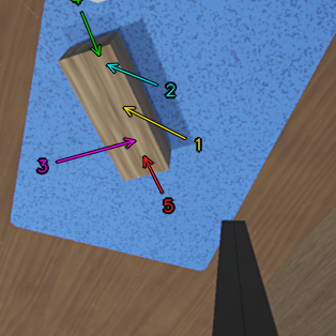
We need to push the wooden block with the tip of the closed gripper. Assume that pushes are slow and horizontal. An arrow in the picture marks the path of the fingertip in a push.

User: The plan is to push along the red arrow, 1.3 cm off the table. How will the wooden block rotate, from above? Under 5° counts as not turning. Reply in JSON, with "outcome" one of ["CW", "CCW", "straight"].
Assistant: {"outcome": "straight"}
